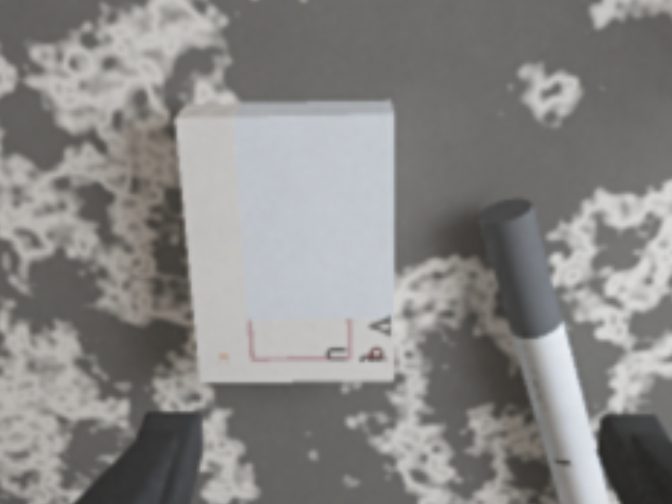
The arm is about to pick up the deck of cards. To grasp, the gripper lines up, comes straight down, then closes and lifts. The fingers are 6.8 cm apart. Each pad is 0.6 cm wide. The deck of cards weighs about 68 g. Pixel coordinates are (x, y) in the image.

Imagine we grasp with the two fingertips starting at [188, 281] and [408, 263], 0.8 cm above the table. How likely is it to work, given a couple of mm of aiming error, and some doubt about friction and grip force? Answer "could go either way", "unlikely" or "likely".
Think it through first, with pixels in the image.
Way in: clear.
The fingers overlap it by 0.9 cm from their tips.
Width at the pads: 5.9 cm
Once gripped, the pads press on it head-on.
Weight: about 68 g
Center of mass: [292, 245], 1.0 cm horizontally from the middle of where it's gripped
The pads can hold that.
Answer: likely
